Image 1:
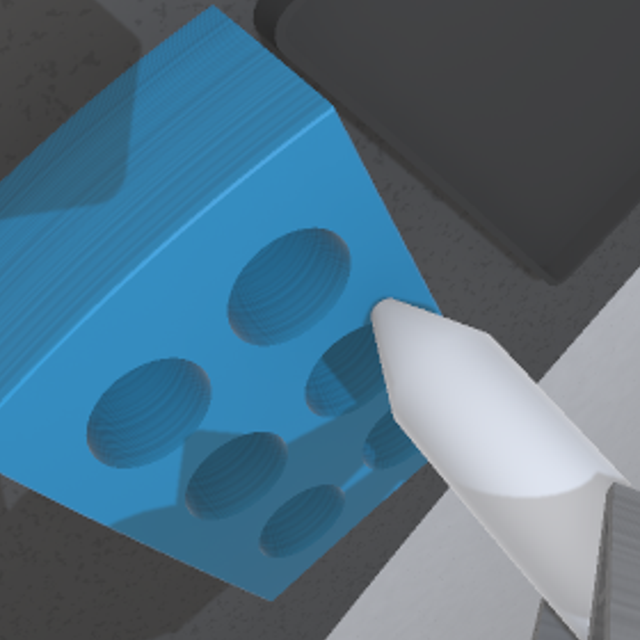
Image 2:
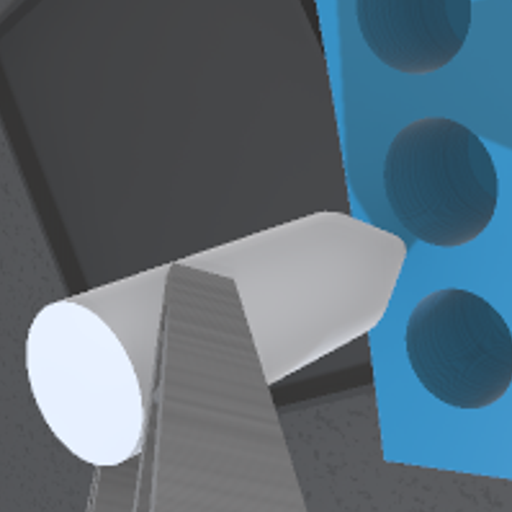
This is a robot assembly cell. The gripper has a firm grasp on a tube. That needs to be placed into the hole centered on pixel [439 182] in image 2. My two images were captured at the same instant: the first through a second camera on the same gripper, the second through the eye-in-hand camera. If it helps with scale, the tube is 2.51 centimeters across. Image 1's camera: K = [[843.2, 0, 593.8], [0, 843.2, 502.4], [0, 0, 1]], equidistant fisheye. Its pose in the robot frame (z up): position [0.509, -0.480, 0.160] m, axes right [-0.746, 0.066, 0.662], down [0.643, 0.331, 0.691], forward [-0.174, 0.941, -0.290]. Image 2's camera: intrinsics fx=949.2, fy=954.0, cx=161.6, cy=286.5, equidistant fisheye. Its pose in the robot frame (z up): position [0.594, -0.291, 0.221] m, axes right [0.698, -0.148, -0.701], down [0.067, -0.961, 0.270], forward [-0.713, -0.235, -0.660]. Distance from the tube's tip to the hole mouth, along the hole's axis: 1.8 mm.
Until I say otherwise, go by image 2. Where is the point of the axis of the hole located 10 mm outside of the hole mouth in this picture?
(414, 192)
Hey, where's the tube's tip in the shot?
(393, 249)
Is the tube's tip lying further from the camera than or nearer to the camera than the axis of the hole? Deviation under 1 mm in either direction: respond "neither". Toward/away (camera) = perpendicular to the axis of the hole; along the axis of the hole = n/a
Further
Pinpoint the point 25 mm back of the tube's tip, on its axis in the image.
(328, 278)
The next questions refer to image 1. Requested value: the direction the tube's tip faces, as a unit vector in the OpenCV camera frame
[-0.65, -0.71, 0.27]
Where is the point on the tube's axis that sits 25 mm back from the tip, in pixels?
(452, 388)
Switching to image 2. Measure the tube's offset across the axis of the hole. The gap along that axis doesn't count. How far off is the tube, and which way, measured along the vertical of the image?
8.9 mm toward the bottom
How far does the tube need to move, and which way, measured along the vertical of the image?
8.9 mm toward the top
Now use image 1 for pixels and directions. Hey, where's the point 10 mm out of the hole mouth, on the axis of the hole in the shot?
(380, 400)
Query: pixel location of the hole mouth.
(356, 371)
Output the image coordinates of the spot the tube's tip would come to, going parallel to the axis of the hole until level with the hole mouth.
(379, 305)
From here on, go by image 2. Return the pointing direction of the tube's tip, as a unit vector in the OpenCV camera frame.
[0.69, -0.25, 0.68]
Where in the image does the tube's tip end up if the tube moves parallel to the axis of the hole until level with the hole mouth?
(397, 247)
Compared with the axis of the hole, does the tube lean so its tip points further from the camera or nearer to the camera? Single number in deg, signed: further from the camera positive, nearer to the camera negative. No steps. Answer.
2
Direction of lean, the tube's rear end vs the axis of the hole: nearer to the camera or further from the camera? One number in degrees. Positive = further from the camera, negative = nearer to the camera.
-2
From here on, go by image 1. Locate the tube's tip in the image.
(383, 310)
